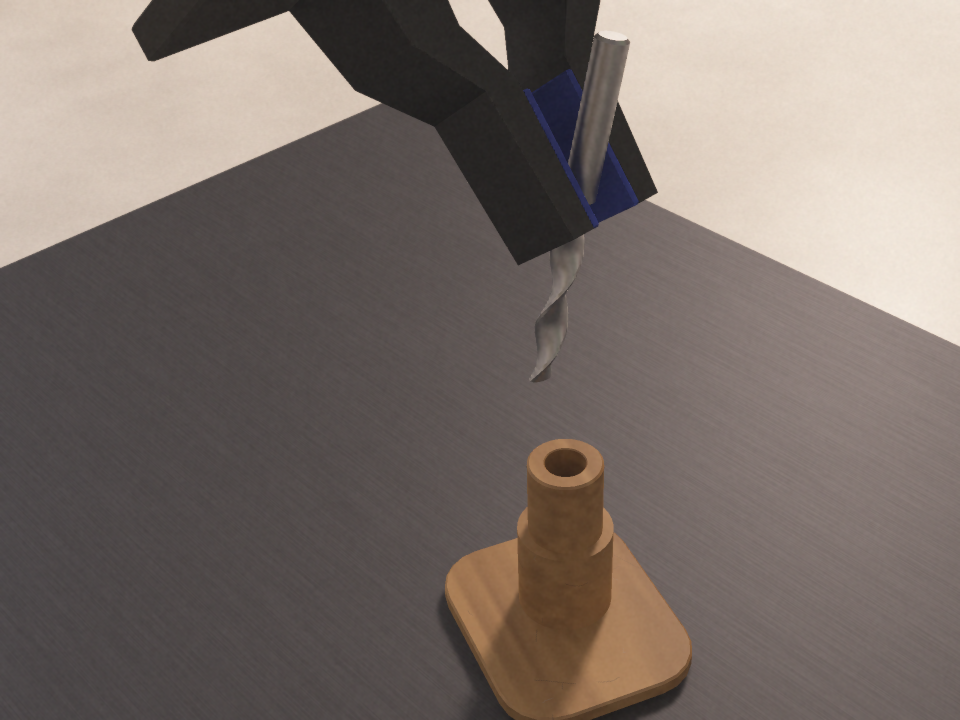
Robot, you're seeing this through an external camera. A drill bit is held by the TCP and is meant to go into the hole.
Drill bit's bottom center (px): (540,376)
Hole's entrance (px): (565,462)
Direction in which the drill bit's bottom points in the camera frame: [-0.16, 0.85, 0.49]
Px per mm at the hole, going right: 5.6
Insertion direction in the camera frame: [0.03, 0.80, 0.60]
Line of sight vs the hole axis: 48.9°
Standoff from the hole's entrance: 20.9 mm
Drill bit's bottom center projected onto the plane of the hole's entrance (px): (541,469)
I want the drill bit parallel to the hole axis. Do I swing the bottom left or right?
Right
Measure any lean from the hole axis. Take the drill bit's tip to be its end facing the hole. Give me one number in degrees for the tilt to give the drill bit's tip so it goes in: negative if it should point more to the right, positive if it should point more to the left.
-10.8°
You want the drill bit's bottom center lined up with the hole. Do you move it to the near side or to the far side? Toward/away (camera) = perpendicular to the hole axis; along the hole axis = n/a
Far side
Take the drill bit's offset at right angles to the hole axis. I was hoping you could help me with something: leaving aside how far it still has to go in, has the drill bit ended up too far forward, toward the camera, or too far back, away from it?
forward
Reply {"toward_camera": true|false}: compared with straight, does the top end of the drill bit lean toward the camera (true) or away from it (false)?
{"toward_camera": false}
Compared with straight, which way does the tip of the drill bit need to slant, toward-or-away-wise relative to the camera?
Away from the camera
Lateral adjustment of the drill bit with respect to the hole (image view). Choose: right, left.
Right
